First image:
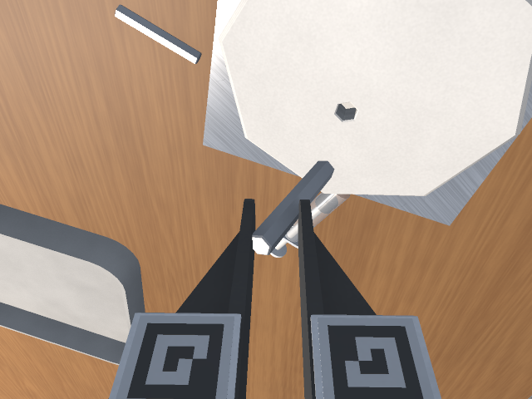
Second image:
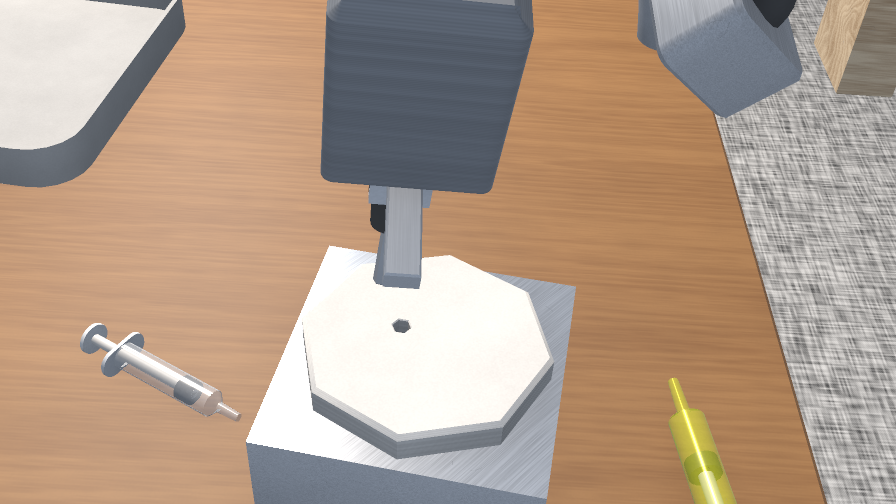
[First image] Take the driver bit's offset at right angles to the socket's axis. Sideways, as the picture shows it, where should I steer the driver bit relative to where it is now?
Further right

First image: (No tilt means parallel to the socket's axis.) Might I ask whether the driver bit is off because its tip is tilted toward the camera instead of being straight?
No

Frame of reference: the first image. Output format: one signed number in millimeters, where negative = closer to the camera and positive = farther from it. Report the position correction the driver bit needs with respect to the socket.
-7.2

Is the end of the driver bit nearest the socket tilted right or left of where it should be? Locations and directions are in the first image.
right
